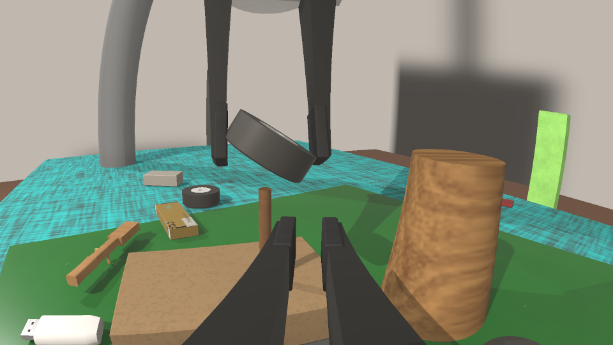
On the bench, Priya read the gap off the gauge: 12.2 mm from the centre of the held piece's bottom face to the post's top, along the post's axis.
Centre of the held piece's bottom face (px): (262, 158)

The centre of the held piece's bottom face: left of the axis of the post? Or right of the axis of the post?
Left

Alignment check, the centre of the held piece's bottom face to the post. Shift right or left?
Right

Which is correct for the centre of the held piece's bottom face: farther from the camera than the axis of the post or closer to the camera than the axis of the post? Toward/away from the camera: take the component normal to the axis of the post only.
Farther

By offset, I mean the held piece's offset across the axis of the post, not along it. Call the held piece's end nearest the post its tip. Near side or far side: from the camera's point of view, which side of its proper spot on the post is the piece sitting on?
Far side
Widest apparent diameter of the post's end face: 13 px
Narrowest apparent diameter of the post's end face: 3 px
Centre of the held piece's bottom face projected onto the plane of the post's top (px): (262, 185)

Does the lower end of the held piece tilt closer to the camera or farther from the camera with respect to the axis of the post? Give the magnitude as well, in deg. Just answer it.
1.2 degrees closer
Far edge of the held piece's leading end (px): (262, 152)

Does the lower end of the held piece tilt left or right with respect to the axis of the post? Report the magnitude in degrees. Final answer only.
31.5 degrees left
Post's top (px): (265, 188)
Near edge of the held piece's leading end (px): (262, 167)
